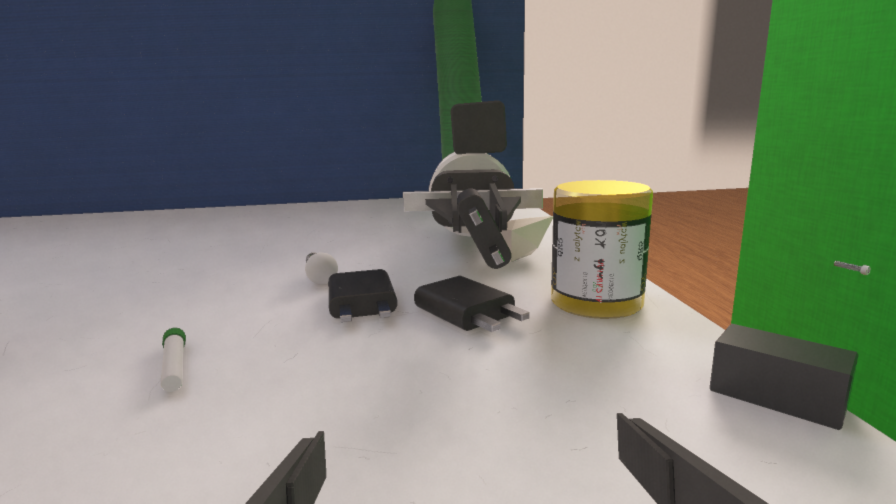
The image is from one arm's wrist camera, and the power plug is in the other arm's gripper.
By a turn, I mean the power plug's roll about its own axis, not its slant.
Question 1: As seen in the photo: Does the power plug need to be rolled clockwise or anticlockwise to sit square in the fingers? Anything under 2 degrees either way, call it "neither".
clockwise

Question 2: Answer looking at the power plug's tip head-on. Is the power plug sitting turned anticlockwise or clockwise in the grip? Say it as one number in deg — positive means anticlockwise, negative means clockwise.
+27

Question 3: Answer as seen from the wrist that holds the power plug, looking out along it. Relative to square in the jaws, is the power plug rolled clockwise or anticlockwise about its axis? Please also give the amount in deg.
27 degrees clockwise
